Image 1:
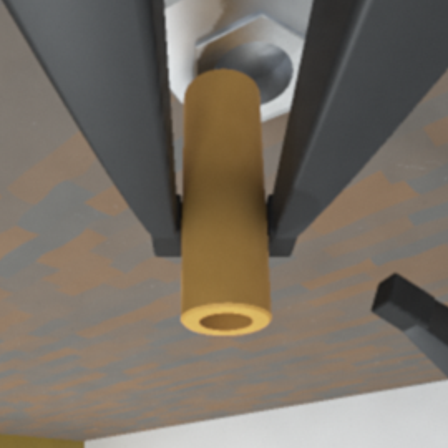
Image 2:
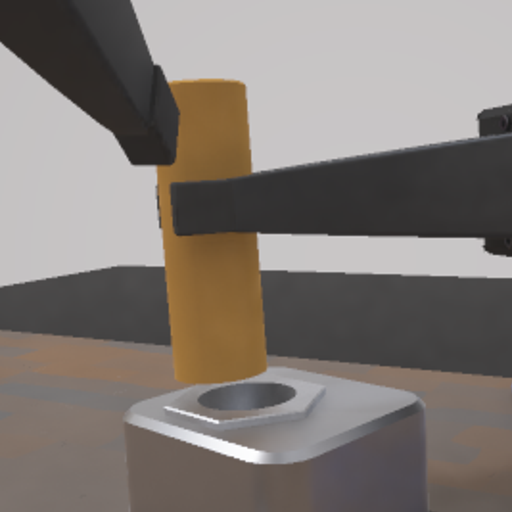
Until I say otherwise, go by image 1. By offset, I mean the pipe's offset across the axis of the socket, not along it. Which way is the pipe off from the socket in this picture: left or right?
left
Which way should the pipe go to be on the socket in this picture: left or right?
right
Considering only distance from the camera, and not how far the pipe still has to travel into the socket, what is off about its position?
It is too far from the camera
